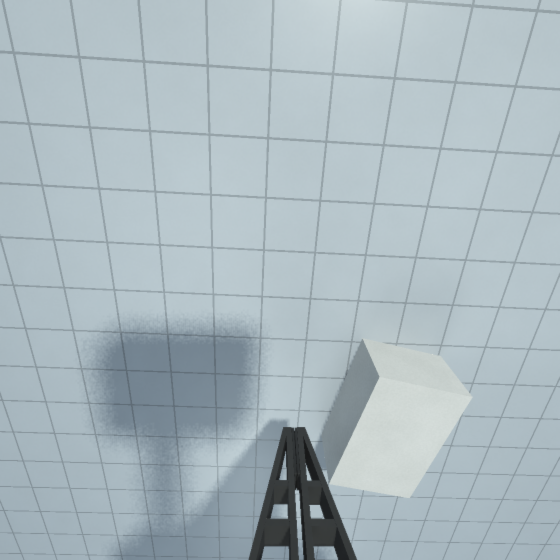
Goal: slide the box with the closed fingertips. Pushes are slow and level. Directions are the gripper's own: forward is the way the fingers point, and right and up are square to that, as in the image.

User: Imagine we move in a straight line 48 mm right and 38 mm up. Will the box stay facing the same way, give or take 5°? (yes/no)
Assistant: no

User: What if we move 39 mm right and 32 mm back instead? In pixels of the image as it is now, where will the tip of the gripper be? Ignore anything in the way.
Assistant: (412, 513)
